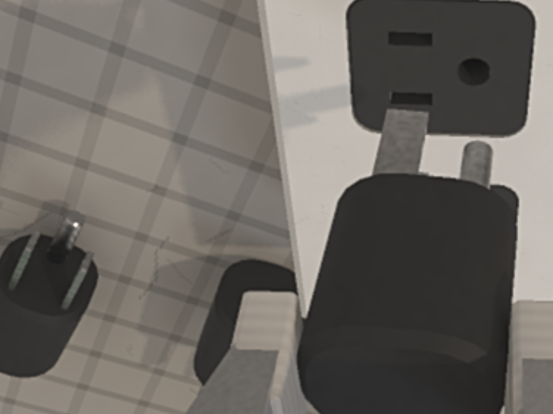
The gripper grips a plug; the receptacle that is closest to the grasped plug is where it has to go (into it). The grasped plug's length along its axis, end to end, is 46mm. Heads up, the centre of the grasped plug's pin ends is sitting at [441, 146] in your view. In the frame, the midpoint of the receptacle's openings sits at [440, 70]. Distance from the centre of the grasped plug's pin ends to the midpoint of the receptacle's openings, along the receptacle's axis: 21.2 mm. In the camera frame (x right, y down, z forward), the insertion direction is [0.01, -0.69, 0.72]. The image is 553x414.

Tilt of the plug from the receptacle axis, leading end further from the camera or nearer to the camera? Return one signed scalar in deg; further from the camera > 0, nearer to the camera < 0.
-2

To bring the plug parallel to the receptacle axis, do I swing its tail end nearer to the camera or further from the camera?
nearer

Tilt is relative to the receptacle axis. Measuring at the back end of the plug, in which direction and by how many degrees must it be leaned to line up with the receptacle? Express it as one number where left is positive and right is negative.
-4°

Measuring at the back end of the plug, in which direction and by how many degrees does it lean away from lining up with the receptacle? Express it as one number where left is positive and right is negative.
+4°

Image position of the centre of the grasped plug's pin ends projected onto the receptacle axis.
[434, 150]

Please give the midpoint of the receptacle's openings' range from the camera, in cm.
16.7 cm

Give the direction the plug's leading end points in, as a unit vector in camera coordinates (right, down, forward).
[0.09, -0.71, 0.70]

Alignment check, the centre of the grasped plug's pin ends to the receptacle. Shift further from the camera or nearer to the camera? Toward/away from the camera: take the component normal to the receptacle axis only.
further

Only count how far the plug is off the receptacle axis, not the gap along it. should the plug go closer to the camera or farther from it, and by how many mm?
farther from the camera, 1 mm

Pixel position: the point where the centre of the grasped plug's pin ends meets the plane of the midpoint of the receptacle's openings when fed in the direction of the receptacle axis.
[446, 67]

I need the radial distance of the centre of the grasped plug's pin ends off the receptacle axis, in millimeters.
1 mm
